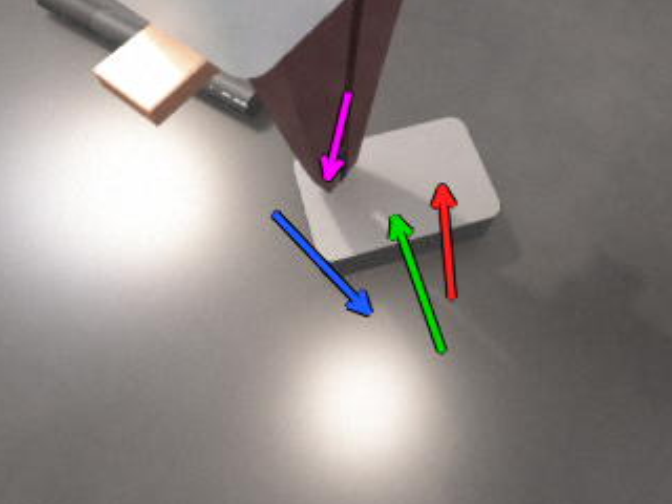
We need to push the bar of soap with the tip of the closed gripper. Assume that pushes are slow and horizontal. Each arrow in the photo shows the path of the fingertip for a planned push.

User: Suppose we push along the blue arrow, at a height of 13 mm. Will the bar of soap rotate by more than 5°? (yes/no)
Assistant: yes
